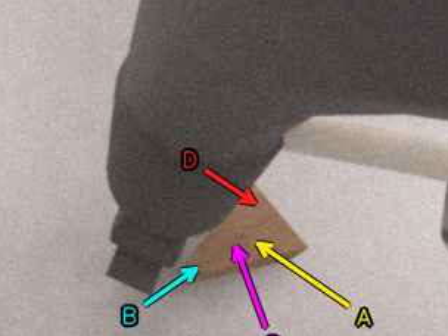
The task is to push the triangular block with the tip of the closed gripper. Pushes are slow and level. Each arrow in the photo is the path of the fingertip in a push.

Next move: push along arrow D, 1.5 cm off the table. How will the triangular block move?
It slides, and turns clockwise by about 35° (seen from above).
